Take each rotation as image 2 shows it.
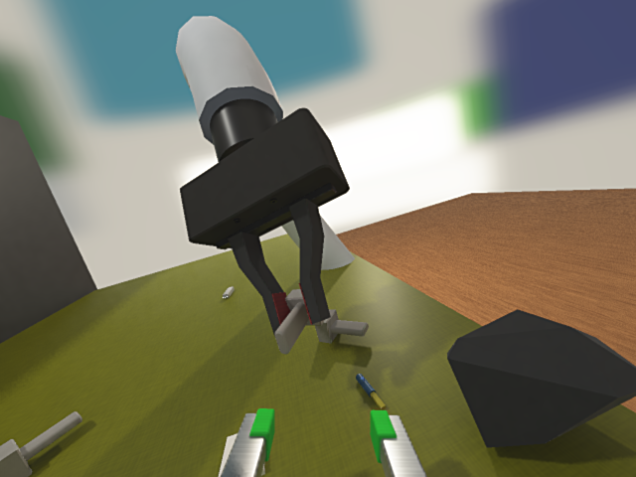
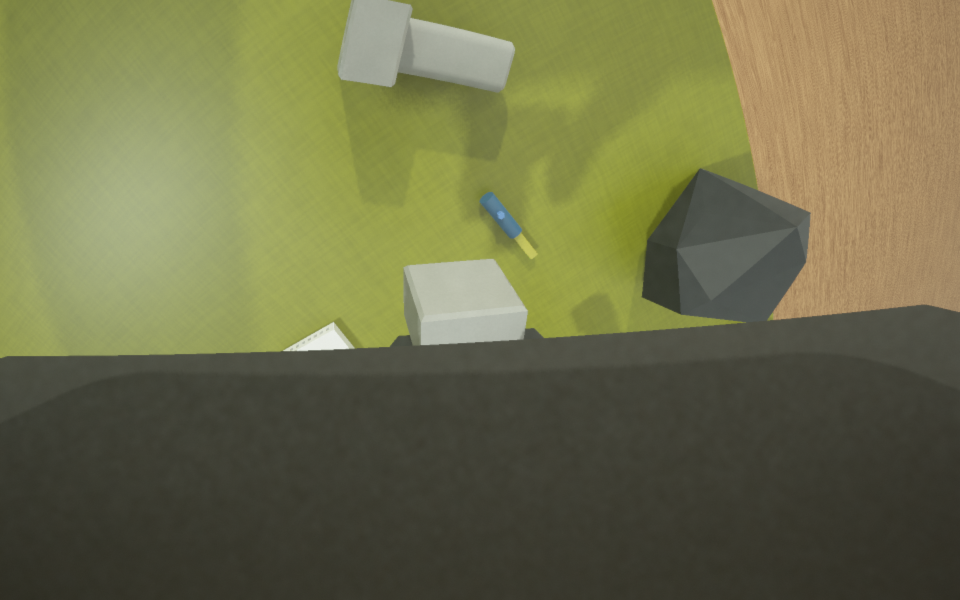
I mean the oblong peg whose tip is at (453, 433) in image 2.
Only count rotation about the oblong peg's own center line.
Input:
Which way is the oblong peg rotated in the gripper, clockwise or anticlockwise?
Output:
Anticlockwise
